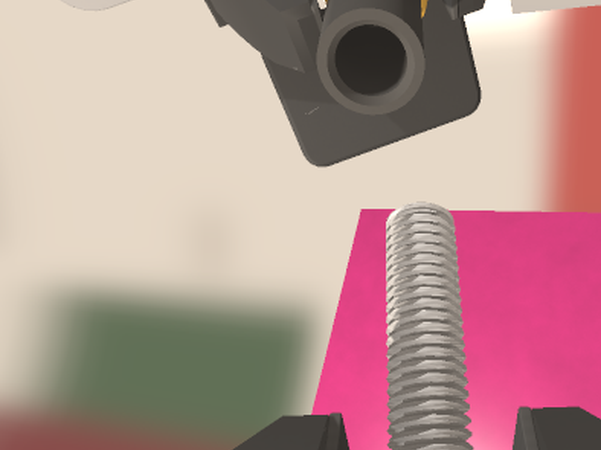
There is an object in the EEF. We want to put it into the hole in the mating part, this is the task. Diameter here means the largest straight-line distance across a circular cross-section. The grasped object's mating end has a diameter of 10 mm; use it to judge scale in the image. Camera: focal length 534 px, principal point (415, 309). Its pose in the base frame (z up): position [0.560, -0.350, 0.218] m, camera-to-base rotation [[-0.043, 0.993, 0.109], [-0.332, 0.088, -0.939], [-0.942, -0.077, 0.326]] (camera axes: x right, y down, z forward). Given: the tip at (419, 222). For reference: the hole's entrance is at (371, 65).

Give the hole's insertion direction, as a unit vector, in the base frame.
[-0.70, -0.66, 0.28]

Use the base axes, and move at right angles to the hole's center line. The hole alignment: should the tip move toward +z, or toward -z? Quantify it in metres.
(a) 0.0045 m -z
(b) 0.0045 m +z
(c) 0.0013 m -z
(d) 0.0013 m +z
b

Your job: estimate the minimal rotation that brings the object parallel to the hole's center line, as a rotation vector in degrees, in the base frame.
[1, 4, 11]

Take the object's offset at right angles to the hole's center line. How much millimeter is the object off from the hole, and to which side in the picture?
7.5 mm to the right

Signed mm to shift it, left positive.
7.5 mm

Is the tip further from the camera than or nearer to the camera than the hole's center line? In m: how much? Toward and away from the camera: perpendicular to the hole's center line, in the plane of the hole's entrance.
0.0103 m further

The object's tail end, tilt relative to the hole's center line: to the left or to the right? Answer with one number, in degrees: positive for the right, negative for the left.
+1.3

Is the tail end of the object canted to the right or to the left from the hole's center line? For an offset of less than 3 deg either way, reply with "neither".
neither

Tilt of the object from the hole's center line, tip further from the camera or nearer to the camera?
Nearer
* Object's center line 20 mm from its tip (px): (425, 353)
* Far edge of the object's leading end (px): (418, 241)
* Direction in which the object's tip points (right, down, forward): [-0.03, -0.89, 0.46]
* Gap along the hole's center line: 0.0246 m
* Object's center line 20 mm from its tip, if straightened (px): (424, 336)
